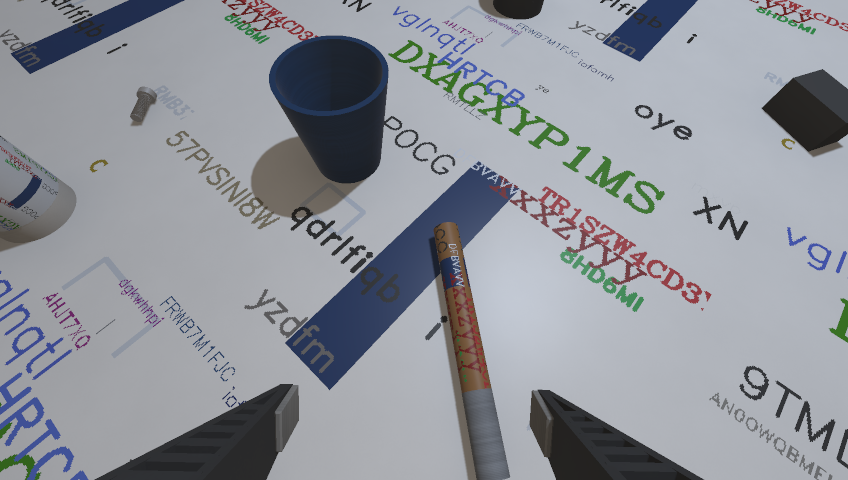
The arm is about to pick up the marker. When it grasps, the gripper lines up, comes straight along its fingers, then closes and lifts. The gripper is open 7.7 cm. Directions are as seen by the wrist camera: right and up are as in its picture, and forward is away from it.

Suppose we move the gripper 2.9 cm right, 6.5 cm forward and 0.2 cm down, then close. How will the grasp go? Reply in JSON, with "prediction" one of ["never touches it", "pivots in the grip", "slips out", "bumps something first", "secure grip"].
{"prediction": "never touches it"}

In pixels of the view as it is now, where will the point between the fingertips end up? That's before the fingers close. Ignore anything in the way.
[476, 353]

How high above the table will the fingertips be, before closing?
2.8 cm

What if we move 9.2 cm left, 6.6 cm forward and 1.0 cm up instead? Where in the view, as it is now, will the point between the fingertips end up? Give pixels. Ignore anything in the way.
[237, 328]
